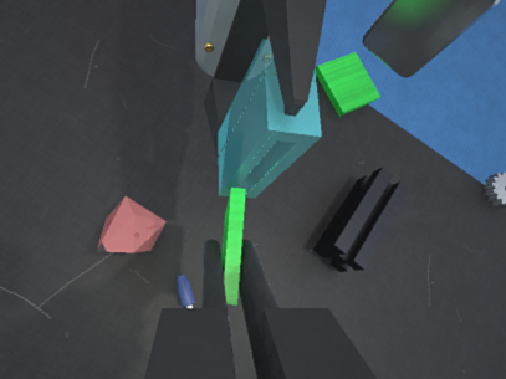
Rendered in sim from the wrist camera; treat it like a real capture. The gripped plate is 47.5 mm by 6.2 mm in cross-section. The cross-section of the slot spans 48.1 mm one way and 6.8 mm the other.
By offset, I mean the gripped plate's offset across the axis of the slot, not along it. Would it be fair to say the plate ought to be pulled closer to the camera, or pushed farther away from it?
pulled
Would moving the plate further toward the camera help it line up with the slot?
Yes
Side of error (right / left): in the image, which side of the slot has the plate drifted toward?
Left
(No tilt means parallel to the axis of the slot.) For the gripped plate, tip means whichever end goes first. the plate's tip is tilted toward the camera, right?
yes
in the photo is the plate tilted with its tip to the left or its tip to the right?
right
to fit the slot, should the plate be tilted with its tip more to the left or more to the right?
left
